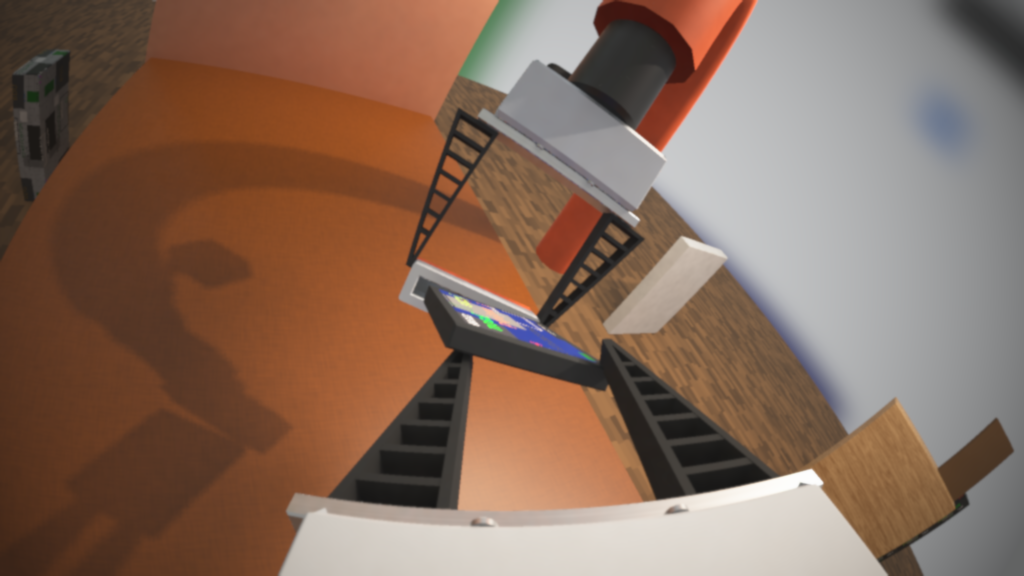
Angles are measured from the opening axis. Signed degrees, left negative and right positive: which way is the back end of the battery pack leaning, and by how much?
+8°

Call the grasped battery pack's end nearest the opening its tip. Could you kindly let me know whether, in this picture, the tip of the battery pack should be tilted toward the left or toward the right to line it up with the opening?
The tip should be tilted toward the right.

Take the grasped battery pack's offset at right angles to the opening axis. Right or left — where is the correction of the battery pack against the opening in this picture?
Left

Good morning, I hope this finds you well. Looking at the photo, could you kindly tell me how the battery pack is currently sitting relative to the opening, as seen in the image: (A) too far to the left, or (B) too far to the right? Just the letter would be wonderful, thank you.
B

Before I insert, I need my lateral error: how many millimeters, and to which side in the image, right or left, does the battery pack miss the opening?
6.3 mm, right

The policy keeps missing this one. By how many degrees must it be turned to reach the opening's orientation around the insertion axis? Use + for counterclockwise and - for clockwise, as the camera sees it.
-5°

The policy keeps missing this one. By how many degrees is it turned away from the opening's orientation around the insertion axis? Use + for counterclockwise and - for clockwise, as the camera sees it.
5°

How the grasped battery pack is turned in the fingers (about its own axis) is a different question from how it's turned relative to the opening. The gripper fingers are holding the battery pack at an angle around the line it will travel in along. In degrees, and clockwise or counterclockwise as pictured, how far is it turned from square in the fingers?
21 degrees, clockwise

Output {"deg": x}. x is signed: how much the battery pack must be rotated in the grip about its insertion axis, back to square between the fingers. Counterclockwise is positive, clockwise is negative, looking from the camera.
{"deg": 21}

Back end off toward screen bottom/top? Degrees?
Toward screen top, 2°
